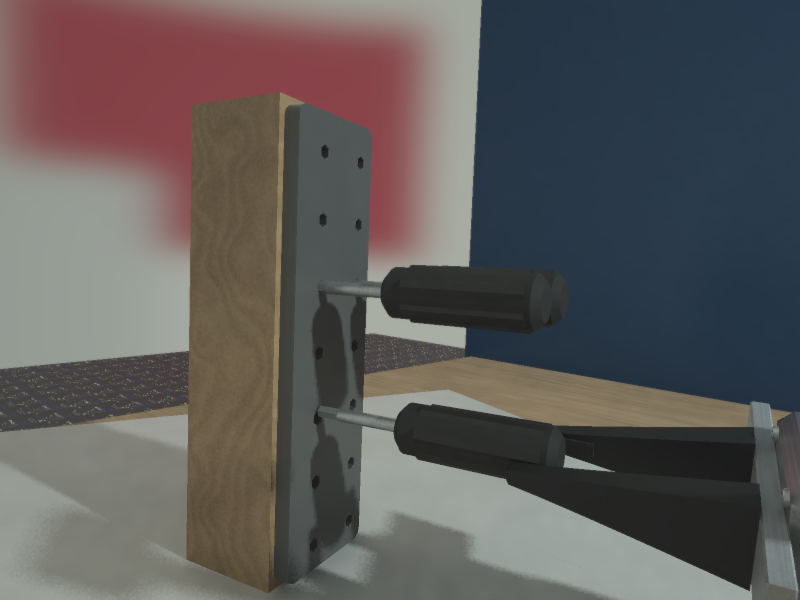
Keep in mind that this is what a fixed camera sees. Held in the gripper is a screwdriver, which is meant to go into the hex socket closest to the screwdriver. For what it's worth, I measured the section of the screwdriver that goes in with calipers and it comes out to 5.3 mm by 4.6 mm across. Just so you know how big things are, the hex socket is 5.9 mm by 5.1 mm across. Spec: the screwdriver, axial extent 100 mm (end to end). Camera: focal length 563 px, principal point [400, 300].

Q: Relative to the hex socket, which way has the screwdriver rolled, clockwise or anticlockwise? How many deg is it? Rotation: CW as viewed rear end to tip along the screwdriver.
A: Unclear from this view: somewhere between 10° anticlockwise and 43° anticlockwise. A closer look or another angle would help.
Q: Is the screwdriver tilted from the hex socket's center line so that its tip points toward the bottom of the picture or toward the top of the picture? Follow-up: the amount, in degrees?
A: 0°
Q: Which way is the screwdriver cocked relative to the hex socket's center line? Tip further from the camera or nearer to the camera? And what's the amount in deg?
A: nearer, 1°
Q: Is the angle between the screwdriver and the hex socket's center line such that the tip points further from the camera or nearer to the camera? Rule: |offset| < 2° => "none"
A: none
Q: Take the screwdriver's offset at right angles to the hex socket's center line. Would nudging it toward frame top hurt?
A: Yes
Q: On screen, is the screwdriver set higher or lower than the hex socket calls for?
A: higher
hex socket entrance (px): [317, 418]
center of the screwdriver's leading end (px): [320, 411]
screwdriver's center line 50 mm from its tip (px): [427, 431]
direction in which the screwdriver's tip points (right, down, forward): [-0.89, -0.07, 0.46]
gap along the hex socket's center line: 1 mm
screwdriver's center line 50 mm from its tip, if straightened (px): [426, 432]
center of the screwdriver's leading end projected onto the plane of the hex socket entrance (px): [318, 410]
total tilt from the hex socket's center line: 1°
